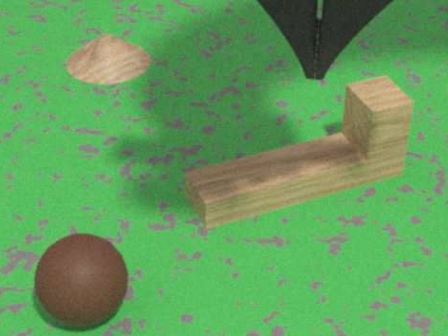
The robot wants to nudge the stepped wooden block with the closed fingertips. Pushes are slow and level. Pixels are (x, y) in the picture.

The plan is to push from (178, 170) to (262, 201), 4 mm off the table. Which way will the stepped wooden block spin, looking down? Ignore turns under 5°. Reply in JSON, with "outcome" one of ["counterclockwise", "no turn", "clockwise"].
{"outcome": "counterclockwise"}

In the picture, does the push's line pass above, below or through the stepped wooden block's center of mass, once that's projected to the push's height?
Below it

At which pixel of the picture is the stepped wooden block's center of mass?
(319, 157)

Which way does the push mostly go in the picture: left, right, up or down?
right
